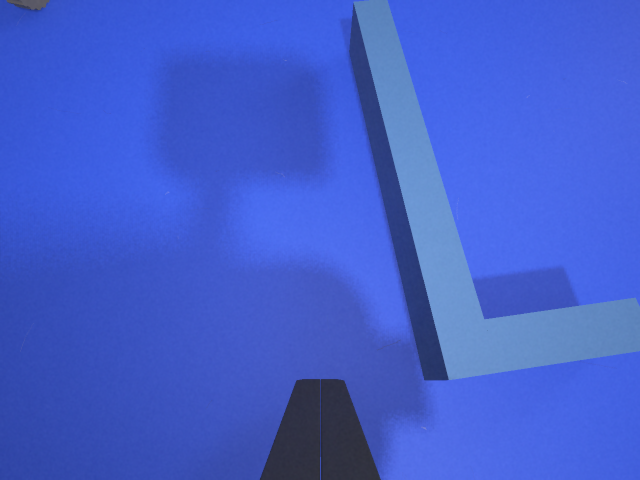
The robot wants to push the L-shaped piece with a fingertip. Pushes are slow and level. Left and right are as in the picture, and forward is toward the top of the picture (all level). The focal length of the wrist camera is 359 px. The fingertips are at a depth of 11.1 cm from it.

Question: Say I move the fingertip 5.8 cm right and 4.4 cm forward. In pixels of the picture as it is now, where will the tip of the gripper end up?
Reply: [483, 249]

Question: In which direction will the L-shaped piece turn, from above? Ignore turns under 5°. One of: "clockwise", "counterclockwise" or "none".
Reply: counterclockwise

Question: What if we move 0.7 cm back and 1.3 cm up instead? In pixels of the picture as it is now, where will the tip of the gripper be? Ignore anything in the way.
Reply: [320, 414]

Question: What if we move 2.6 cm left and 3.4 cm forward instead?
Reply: [245, 278]

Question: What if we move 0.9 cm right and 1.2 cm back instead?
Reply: [350, 427]
